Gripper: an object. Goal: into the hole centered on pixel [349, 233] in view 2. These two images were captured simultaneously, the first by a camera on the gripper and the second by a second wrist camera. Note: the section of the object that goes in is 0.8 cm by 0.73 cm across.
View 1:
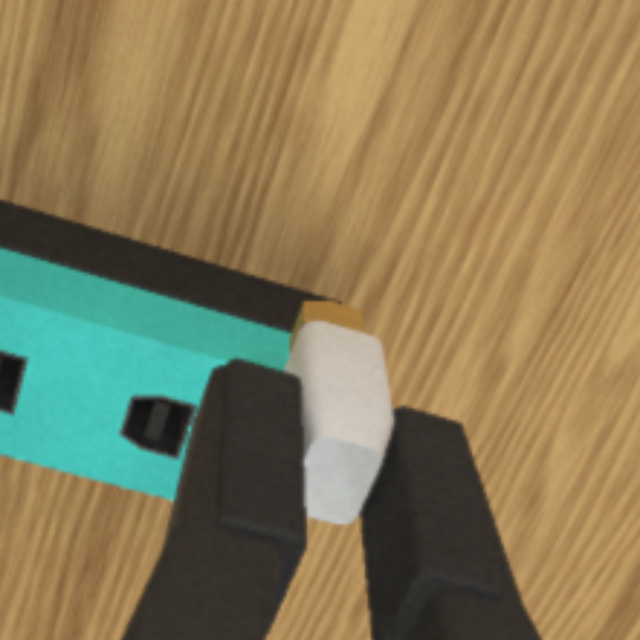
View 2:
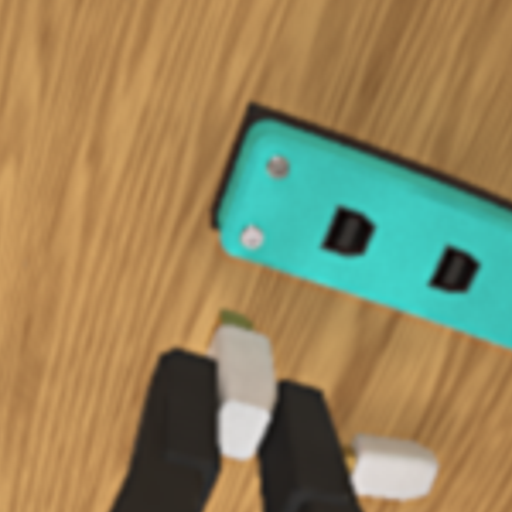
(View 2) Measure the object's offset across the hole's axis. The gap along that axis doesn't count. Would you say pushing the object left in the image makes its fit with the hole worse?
Yes

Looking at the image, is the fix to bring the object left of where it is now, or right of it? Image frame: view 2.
The fix is to bring it right.

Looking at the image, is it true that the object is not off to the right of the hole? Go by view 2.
Yes

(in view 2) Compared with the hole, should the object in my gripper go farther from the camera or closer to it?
It should go closer to the camera.

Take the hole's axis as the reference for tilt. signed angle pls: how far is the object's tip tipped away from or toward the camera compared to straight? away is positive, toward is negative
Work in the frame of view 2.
-2°

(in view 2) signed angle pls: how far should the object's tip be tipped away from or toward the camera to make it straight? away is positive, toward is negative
+2°

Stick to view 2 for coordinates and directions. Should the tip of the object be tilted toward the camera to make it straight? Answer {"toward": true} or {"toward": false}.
{"toward": false}
